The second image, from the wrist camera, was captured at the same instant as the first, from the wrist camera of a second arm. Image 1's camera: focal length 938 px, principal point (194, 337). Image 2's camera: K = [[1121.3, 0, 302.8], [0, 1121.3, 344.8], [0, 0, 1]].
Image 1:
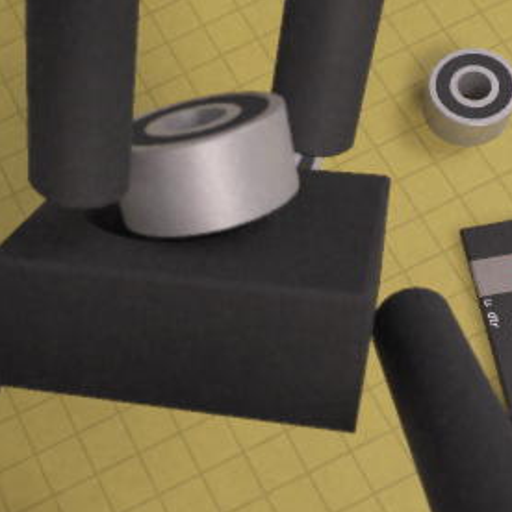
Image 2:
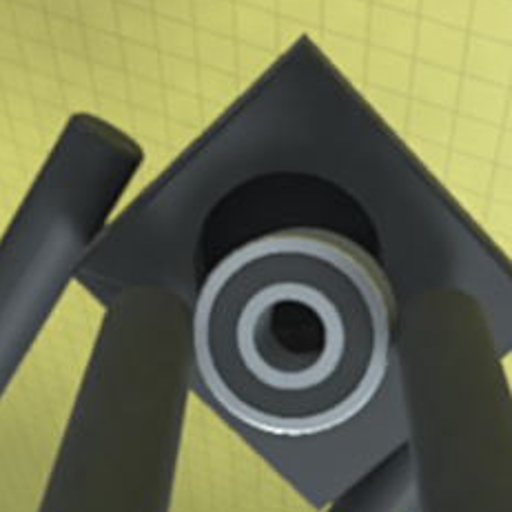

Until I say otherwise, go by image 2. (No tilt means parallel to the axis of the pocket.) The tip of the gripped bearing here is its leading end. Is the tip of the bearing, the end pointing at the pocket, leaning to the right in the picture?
Yes

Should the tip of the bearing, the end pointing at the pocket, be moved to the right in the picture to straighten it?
No

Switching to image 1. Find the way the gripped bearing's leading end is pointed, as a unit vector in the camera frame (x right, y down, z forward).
[0.22, 0.87, 0.45]

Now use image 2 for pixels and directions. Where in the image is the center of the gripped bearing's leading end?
(304, 321)

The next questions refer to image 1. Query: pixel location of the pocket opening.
(171, 206)

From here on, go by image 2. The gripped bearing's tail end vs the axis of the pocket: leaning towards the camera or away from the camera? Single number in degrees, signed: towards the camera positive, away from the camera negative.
9

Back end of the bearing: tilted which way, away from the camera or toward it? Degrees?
Toward the camera, 9°

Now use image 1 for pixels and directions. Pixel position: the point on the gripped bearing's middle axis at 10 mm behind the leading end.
(195, 132)

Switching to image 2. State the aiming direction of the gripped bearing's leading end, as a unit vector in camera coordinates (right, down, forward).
[0.16, -0.18, 0.97]

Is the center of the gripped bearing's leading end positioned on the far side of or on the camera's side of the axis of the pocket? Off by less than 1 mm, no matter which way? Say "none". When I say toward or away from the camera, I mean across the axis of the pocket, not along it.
Far side

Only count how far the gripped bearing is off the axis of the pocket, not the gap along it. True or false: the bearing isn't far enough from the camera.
False

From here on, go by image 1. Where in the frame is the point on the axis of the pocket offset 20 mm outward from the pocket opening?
(169, 70)

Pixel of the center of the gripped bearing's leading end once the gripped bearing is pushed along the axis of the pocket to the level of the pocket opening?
(210, 218)

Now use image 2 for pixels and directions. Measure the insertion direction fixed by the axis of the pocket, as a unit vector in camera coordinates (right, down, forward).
[0.01, -0.33, 0.94]

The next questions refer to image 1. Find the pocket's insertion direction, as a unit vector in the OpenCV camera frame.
[0.00, 0.87, 0.50]

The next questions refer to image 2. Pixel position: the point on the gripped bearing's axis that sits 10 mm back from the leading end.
(292, 333)

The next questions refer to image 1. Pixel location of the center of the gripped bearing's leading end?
(210, 199)

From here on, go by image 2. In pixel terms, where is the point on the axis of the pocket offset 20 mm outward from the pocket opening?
(285, 309)

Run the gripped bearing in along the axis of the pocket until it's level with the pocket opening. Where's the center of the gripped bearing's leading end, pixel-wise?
(304, 315)

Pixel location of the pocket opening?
(288, 265)

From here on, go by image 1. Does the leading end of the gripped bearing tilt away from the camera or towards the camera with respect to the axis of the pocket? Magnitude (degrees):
3° towards

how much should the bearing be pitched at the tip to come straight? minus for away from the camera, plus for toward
-3°
